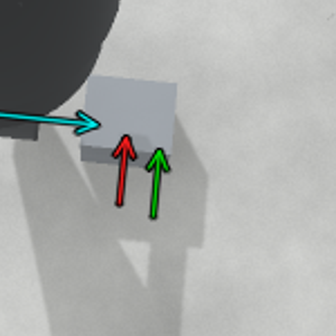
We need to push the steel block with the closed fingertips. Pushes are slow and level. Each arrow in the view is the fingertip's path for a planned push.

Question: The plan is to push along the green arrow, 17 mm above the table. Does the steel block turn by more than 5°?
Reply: Yes
